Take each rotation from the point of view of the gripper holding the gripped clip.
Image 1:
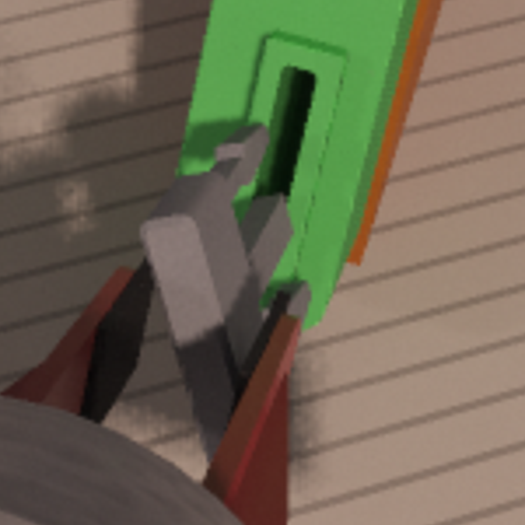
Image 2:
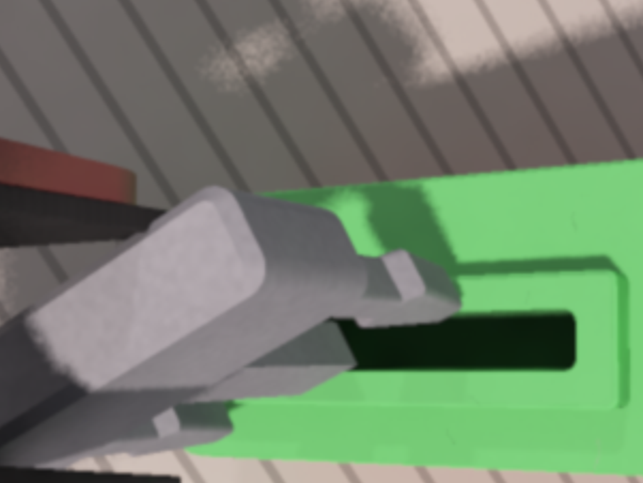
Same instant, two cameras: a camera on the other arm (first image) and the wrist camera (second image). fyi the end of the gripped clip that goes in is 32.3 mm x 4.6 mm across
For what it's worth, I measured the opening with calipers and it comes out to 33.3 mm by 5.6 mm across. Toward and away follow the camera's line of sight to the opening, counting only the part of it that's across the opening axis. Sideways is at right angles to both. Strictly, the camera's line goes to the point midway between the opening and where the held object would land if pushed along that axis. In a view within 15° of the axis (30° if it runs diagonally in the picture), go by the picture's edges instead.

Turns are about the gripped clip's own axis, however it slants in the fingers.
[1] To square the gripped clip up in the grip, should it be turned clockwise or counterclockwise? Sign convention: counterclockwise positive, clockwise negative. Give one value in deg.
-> -27
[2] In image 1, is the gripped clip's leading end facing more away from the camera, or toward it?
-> away
